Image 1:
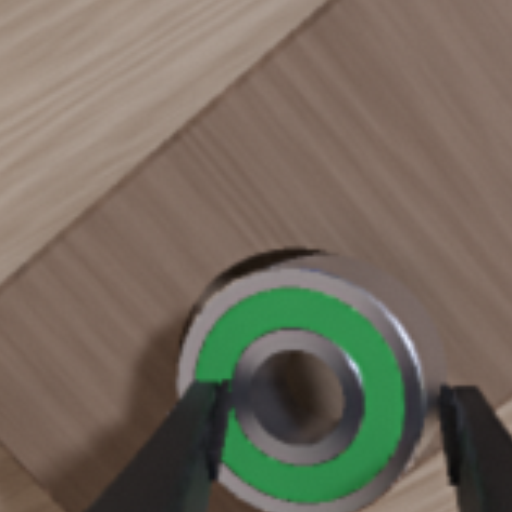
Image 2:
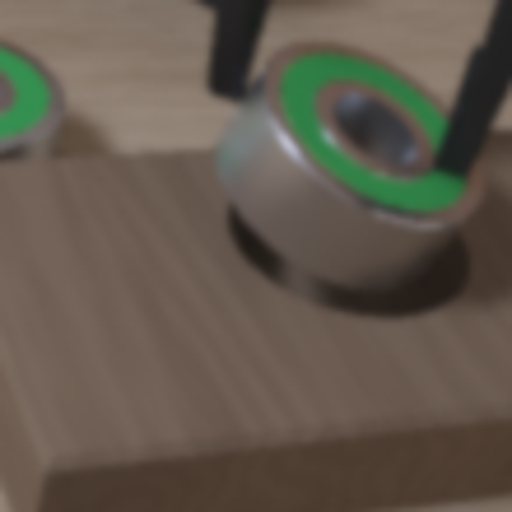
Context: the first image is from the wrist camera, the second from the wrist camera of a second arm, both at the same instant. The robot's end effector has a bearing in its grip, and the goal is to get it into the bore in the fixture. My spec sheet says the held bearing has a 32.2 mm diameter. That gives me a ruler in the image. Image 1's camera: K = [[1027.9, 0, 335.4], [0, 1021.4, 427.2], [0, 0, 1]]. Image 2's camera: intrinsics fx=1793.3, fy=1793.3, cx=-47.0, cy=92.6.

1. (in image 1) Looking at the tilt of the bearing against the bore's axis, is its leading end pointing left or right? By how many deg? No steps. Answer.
right, 18°

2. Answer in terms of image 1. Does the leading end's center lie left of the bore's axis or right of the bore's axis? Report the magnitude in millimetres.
right, 4.5 mm

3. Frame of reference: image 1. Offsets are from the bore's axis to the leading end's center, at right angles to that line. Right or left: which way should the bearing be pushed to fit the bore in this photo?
It should be pushed to the left.

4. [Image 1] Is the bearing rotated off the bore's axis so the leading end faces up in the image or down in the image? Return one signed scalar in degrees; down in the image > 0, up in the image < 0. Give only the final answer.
2

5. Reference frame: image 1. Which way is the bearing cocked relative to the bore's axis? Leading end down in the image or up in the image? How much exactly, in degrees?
down, 2°
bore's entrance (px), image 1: (296, 366)
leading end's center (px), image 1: (328, 375)
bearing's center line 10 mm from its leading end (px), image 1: (304, 392)
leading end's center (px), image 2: (324, 194)
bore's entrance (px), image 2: (348, 237)
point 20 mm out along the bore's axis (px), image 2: (384, 114)
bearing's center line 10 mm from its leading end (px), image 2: (363, 144)
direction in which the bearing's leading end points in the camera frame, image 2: [-0.37, 0.68, 0.63]
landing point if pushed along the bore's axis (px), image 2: (315, 226)
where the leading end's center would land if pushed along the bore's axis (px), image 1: (329, 365)

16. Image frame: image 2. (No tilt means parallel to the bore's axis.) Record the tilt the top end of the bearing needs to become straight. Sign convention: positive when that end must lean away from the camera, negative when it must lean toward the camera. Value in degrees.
3°

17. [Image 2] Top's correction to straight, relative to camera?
3° away from the camera.

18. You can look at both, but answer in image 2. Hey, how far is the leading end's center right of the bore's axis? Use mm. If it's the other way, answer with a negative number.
-4.5

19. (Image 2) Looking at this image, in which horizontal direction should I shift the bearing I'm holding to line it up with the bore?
To the right.
